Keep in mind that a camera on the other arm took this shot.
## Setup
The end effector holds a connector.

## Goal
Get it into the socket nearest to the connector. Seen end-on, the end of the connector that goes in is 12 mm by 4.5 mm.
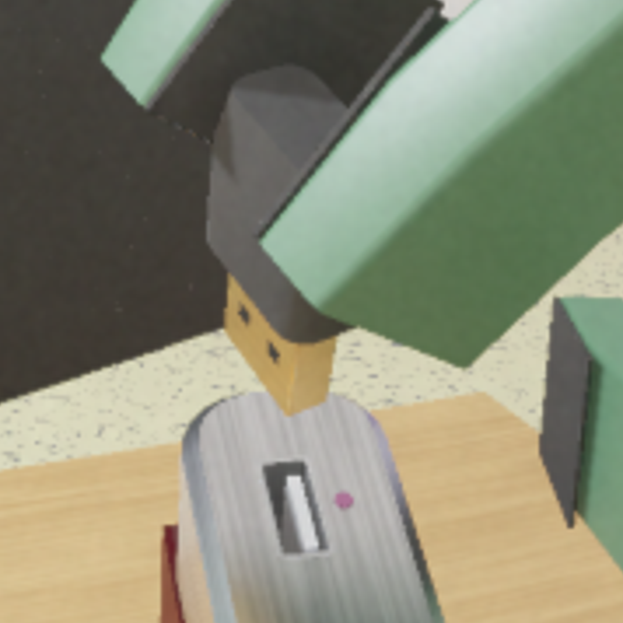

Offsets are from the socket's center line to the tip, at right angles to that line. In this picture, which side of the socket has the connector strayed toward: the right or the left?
It has strayed toward the left.
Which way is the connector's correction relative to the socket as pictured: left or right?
Right
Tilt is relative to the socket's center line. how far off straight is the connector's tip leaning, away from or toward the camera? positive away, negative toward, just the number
+3°
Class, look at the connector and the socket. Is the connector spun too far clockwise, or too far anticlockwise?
anticlockwise
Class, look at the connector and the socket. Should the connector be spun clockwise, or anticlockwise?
clockwise
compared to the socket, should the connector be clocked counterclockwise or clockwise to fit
clockwise
